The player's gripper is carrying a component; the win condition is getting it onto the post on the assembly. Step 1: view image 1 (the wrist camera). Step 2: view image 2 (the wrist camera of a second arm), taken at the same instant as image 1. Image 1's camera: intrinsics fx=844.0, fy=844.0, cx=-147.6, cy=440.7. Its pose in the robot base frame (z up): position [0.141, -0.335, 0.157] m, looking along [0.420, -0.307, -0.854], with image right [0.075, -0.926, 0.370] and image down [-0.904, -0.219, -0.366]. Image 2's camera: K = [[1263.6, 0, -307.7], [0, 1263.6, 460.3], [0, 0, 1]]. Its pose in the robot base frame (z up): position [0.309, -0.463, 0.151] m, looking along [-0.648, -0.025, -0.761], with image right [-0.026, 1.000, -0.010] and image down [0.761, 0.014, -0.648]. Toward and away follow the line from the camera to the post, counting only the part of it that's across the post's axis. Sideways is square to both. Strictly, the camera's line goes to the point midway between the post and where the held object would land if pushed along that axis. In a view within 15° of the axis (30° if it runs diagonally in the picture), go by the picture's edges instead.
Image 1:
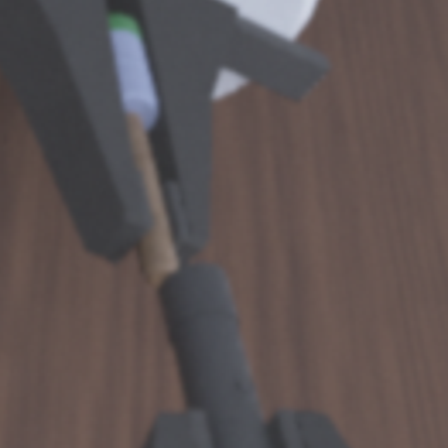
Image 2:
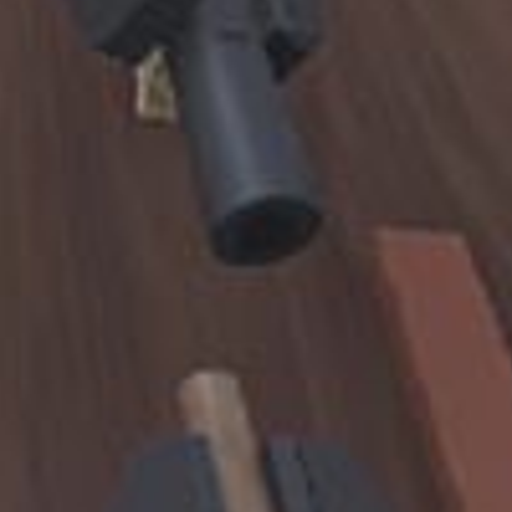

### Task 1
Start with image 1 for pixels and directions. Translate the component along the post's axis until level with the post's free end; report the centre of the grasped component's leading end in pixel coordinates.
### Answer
(178, 234)
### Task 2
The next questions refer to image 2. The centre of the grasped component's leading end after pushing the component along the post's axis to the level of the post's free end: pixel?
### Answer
(292, 322)
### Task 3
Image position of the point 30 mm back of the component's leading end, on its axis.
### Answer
(201, 16)
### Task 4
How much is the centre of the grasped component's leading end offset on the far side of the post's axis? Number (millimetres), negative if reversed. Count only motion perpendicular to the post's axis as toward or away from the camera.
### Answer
-6
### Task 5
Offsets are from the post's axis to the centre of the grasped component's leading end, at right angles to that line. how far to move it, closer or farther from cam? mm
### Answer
farther, 6 mm
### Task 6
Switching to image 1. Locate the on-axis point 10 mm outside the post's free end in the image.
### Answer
(173, 325)
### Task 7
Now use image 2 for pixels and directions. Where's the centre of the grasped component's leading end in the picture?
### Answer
(266, 233)
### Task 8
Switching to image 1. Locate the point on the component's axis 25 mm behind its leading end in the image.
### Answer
(226, 424)
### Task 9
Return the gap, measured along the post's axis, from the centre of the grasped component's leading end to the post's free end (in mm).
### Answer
10 mm
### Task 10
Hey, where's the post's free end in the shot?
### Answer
(163, 278)
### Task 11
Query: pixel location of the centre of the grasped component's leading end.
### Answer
(191, 283)
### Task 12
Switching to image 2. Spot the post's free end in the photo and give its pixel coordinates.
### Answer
(207, 383)
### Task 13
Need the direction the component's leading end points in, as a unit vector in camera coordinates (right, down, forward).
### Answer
[-0.02, 0.84, -0.54]
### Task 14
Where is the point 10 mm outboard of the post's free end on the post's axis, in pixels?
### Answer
(186, 298)
